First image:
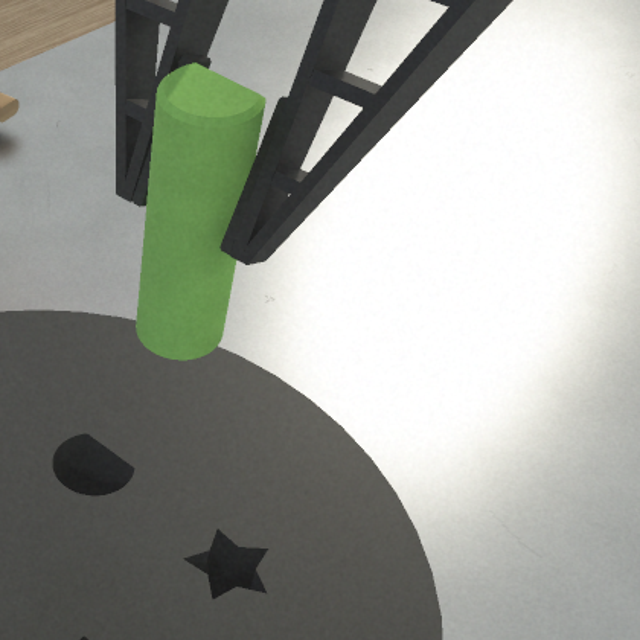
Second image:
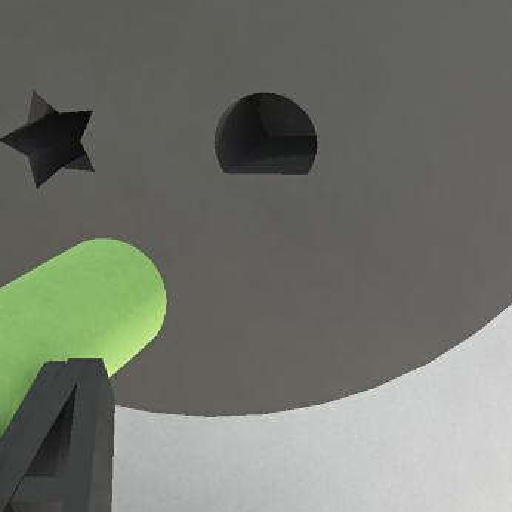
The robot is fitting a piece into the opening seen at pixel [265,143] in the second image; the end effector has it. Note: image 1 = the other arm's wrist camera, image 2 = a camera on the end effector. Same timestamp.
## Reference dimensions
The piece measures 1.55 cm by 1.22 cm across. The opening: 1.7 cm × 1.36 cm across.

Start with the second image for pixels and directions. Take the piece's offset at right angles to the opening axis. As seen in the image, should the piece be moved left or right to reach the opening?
Right
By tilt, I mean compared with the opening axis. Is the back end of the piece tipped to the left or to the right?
left
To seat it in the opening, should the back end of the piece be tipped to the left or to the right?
right
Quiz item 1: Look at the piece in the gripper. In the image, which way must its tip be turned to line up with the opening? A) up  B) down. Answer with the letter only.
A
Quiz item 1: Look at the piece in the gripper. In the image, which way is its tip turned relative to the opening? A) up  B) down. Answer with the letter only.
B
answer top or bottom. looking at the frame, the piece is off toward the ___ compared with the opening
bottom
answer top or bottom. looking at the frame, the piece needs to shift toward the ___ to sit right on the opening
top
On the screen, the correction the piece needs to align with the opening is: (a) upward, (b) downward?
(a) upward
